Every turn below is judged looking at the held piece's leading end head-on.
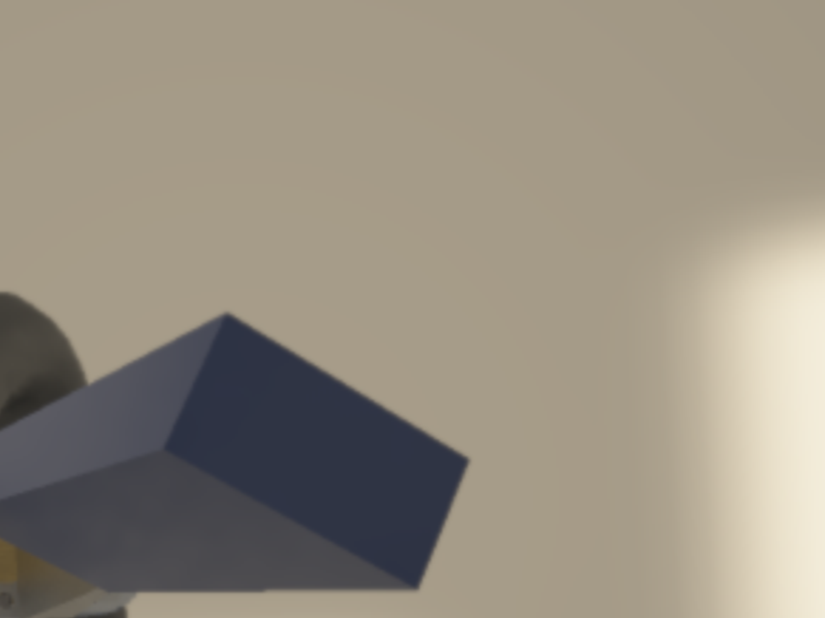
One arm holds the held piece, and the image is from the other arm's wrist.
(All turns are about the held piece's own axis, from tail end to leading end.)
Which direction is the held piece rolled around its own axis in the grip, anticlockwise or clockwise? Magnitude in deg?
Clockwise, 29°
